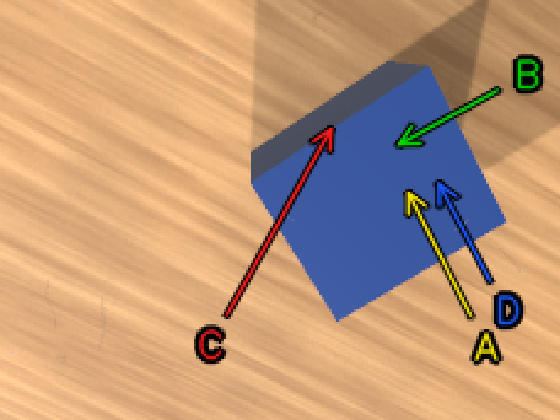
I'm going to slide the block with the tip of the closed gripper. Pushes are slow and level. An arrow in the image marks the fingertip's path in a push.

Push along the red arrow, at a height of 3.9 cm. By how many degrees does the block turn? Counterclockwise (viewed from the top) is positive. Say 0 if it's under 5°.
-33
